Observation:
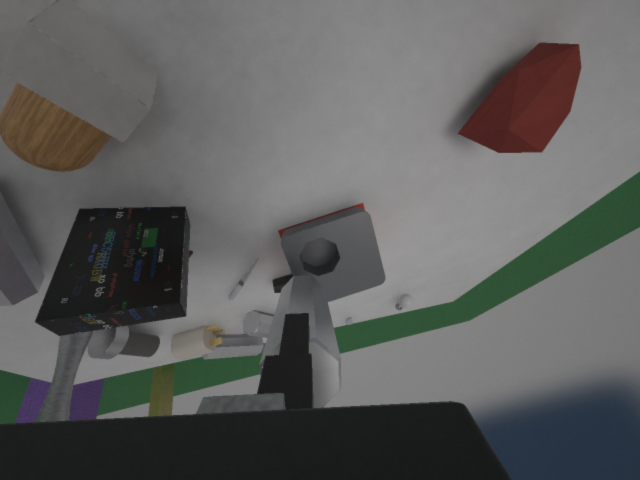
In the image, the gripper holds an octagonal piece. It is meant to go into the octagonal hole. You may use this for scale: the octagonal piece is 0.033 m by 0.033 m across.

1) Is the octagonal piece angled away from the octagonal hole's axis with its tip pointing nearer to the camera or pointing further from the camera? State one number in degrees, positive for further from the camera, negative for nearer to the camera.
10
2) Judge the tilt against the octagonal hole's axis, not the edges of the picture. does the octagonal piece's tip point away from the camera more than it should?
yes
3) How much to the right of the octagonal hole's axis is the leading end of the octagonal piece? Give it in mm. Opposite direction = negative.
-18.8
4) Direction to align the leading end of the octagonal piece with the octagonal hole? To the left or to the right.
right
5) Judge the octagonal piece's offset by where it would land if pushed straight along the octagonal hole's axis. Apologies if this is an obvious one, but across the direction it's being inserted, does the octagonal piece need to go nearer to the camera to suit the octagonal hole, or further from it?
nearer
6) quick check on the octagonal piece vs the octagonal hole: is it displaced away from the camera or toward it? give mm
away from the camera, 17.0 mm
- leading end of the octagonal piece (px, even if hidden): (303, 295)
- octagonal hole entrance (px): (320, 257)
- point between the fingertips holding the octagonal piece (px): (299, 359)
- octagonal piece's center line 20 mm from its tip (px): (303, 305)
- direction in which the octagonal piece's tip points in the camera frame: [-0.06, -0.13, 0.99]
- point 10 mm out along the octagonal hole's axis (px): (321, 261)
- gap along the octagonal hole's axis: 31.8 mm
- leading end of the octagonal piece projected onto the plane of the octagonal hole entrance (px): (302, 277)
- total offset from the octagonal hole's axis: 25.3 mm
